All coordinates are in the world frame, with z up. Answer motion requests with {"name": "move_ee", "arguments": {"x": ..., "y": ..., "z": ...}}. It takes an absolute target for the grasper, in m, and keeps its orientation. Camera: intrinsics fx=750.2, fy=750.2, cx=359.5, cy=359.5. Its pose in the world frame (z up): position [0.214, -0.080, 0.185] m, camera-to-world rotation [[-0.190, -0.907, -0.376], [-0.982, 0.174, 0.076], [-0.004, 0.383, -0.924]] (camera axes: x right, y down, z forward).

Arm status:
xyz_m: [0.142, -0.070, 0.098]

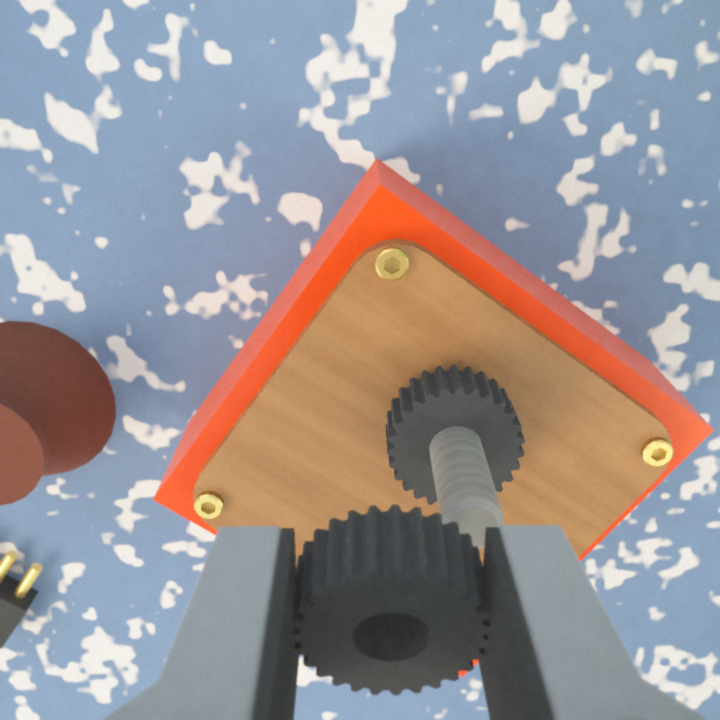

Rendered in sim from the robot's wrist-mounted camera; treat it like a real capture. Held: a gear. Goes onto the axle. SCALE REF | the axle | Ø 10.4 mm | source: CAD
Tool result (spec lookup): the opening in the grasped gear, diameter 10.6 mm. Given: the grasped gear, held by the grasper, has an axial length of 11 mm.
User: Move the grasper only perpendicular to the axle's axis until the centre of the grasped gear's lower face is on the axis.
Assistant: {"name": "move_ee", "arguments": {"x": 0.137, "y": -0.084, "z": 0.098}}
